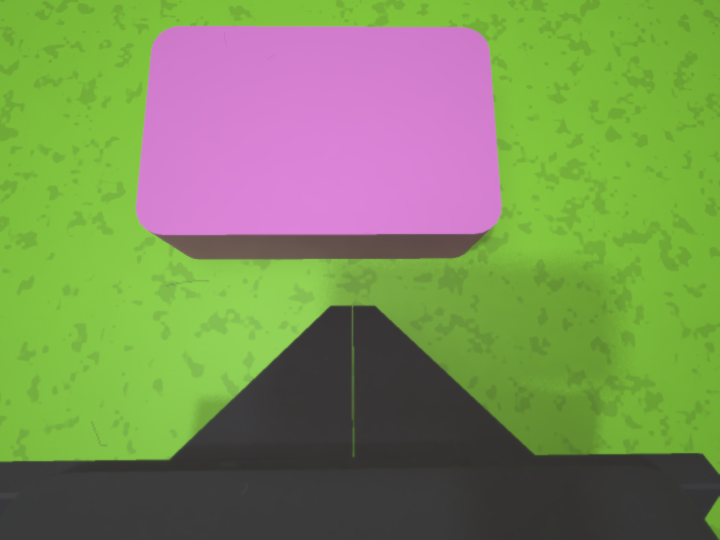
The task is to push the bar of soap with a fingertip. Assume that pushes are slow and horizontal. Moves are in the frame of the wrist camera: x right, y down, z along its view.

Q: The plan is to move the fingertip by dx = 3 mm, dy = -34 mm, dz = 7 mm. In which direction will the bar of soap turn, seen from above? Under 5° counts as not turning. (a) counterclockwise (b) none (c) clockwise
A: a
